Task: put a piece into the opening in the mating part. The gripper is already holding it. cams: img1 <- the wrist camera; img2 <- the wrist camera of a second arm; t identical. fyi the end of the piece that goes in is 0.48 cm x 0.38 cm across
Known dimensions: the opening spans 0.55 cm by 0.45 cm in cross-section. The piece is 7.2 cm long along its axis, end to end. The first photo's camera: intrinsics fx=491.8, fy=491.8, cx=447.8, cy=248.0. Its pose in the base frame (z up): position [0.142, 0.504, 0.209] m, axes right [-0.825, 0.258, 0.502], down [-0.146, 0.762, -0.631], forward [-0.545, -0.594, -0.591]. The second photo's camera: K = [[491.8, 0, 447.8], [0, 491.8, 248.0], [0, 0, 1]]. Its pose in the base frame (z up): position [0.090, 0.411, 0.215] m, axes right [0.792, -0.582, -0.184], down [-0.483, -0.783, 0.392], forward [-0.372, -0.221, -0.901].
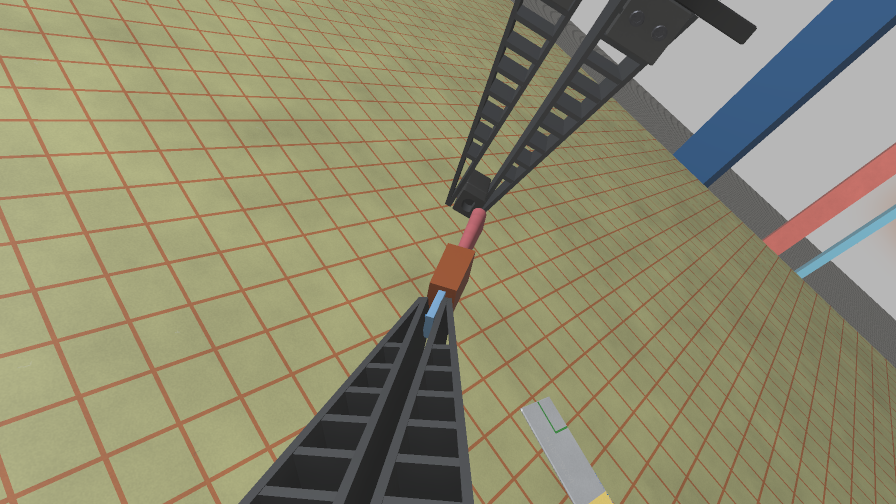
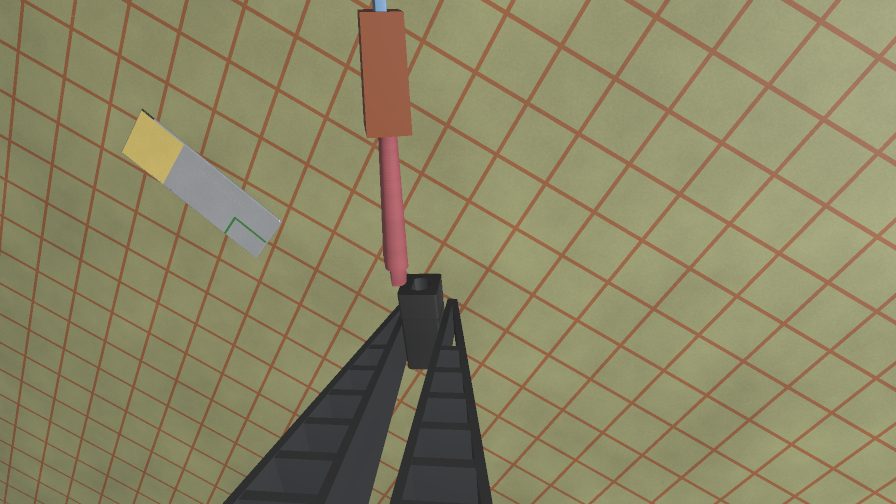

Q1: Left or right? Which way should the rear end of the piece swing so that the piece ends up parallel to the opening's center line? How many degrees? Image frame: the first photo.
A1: Right, 4.0°

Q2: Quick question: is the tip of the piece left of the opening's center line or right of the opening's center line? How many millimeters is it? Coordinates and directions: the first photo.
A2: Right, 5 mm

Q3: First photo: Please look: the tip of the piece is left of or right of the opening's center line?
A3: Right

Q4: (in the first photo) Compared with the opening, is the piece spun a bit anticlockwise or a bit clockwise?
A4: anticlockwise

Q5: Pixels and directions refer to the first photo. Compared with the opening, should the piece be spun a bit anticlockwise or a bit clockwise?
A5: clockwise

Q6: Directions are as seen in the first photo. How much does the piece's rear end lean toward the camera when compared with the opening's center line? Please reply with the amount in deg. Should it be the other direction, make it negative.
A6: 0.7

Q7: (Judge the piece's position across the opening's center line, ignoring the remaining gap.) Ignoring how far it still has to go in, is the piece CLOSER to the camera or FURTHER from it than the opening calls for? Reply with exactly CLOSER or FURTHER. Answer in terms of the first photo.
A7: FURTHER

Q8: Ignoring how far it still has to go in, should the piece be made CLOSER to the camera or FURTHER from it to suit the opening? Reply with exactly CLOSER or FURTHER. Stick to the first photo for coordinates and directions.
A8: CLOSER
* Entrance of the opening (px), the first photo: (468, 205)
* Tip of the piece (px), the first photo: (480, 214)
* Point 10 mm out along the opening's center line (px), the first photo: (464, 216)
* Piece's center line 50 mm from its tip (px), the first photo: (448, 282)
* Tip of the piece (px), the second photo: (396, 281)
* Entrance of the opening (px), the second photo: (419, 284)
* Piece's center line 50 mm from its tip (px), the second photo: (383, 66)
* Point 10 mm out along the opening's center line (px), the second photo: (415, 247)
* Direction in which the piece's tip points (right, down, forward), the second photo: [0.00, 0.88, 0.48]
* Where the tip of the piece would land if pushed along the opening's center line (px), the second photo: (397, 282)
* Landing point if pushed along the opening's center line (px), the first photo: (480, 214)

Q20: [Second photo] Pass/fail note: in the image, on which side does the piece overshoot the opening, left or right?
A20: Left

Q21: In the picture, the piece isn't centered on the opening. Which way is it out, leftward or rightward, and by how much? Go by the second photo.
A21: Leftward, 5 mm

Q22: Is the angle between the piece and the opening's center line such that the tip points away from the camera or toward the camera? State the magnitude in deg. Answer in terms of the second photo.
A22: Away, 0.8°

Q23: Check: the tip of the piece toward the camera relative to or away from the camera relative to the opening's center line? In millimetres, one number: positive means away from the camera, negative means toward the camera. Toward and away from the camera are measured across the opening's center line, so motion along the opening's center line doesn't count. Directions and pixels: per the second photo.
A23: 2
